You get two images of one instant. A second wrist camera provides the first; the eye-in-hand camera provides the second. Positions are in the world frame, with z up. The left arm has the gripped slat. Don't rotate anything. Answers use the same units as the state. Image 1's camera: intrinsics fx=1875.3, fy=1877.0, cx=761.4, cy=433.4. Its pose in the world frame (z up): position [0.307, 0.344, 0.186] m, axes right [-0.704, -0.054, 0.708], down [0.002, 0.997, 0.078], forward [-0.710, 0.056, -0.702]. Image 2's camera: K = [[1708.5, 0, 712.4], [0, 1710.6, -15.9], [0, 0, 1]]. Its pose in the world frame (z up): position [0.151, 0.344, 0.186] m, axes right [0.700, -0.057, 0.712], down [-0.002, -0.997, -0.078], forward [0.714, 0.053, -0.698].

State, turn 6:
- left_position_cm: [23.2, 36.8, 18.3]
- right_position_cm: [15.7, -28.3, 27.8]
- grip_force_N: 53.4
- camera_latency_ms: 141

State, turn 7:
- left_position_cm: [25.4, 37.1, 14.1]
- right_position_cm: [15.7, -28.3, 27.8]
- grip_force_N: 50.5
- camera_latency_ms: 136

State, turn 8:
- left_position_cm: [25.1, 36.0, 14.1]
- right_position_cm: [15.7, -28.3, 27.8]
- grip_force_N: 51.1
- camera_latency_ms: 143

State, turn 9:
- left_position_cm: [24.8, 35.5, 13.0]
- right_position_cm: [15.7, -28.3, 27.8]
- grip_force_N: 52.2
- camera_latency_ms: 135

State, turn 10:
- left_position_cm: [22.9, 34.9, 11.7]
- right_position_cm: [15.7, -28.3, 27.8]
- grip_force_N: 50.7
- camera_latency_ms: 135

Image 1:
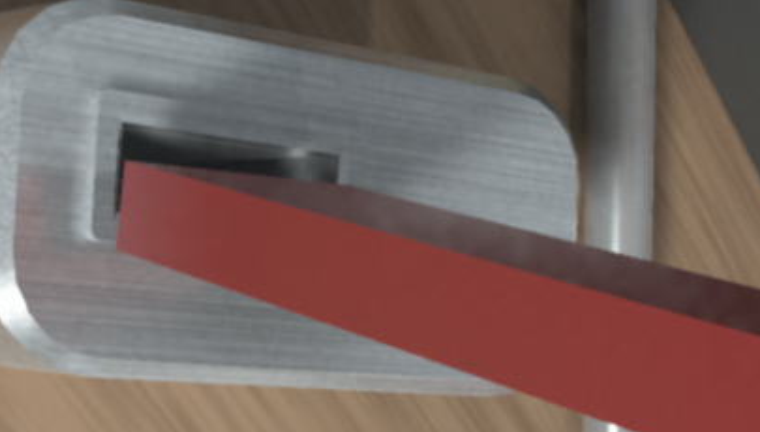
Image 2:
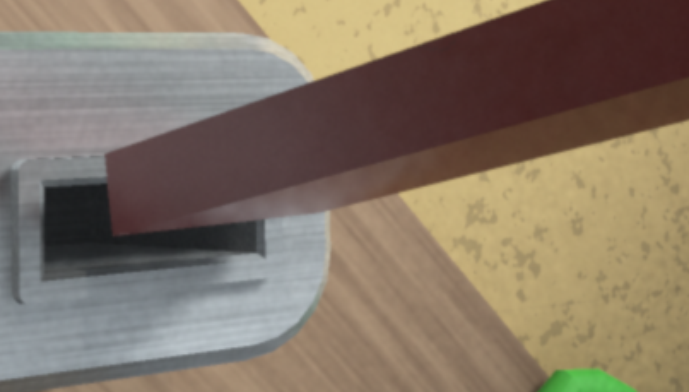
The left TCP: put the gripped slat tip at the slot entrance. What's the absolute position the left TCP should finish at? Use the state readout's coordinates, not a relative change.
[22.6, 34.6, 11.2]
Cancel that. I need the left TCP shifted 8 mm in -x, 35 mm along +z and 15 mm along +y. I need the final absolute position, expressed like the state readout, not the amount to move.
[22.1, 36.4, 15.2]
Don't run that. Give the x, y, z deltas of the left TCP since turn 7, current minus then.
[-2.5, -2.2, -2.4]
